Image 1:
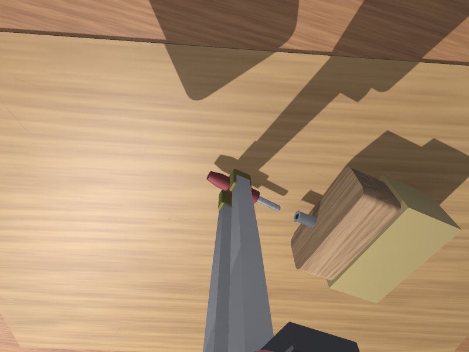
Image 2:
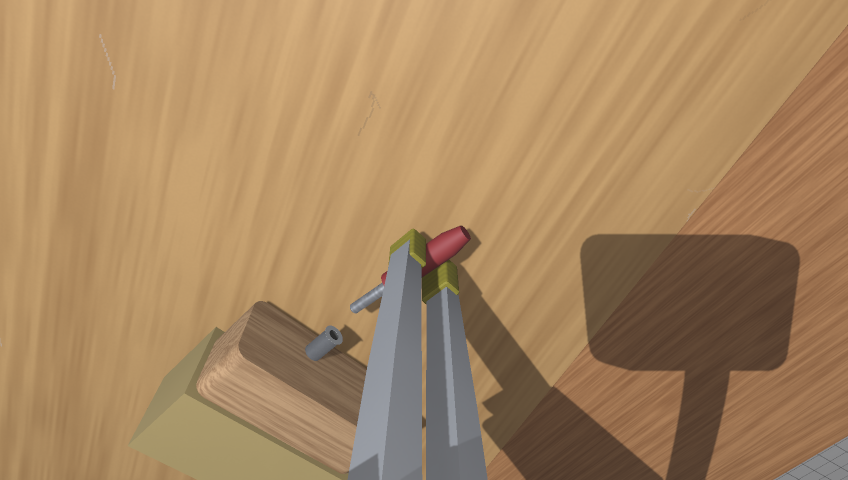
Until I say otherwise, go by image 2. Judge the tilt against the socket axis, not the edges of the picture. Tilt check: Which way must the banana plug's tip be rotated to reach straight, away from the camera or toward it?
The tip must be rotated 2° away from the camera.
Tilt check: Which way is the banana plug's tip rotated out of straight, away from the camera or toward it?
The tip is rotated 2° toward the camera.
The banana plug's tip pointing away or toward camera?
toward
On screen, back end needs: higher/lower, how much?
Higher, 5°
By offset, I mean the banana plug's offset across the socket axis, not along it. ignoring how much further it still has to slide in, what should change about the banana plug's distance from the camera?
make it closer
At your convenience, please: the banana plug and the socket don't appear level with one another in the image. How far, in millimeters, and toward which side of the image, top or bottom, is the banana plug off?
Toward the top, 2.8 mm
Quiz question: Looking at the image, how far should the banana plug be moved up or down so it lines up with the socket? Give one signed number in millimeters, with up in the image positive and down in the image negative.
-2.8 mm
